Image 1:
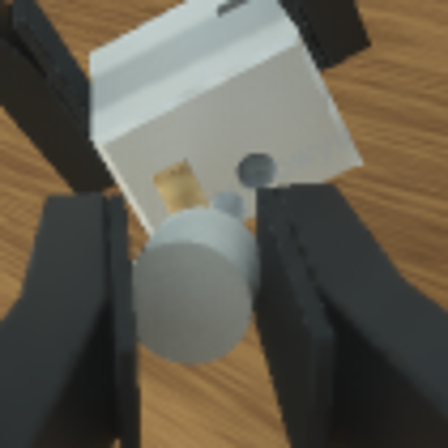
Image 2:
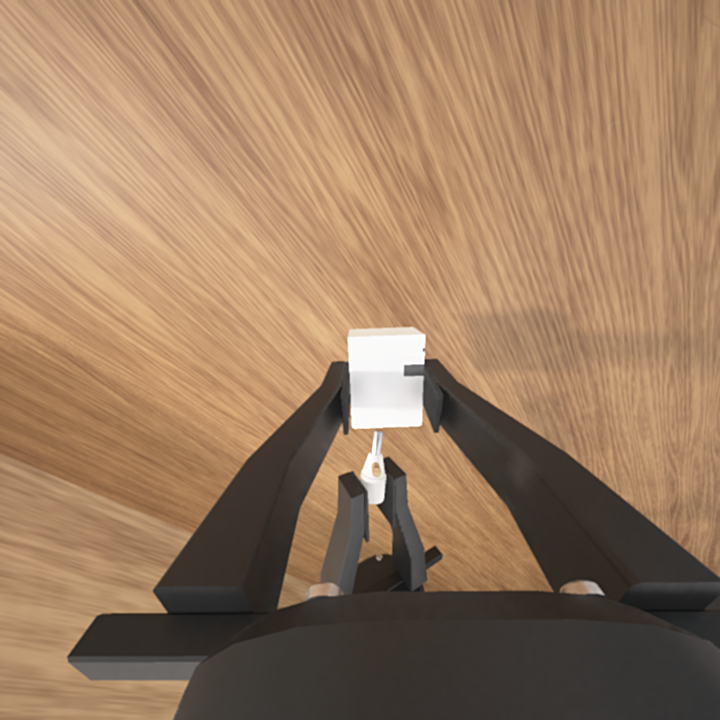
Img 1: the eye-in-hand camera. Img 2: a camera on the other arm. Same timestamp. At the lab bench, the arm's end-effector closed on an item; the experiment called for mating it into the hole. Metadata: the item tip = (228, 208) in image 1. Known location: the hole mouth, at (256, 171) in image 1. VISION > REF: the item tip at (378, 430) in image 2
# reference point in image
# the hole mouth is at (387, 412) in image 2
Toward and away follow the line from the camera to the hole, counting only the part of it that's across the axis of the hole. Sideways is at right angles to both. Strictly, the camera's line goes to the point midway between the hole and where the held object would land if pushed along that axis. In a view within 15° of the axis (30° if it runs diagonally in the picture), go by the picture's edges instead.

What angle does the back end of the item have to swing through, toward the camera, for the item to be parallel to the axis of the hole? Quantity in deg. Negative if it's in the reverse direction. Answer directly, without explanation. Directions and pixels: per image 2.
-15

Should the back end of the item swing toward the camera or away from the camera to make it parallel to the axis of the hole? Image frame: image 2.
away

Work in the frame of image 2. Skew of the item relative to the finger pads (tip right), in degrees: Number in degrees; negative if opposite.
+14

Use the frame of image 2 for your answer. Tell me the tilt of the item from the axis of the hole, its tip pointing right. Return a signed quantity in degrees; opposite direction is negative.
+7

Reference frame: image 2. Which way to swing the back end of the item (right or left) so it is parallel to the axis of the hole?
right

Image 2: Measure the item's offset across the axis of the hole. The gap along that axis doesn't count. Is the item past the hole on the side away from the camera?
No

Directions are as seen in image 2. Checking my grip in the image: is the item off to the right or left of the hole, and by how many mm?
Left, 5.8 mm

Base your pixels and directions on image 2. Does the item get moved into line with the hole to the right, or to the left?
right
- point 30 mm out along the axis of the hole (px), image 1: (289, 256)
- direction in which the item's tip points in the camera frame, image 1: [0.24, -0.26, 0.93]
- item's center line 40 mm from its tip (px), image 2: (371, 494)
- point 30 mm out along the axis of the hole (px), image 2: (387, 454)
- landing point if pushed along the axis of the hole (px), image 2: (378, 414)
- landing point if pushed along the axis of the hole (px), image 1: (219, 179)

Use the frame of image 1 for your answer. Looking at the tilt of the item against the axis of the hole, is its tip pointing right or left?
right
